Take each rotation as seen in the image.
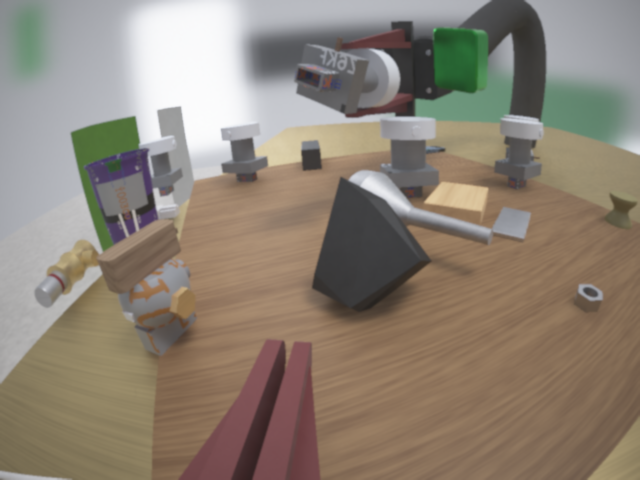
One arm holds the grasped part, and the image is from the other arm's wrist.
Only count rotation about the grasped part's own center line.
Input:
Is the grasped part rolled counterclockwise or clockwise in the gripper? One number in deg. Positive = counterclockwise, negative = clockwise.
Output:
-16
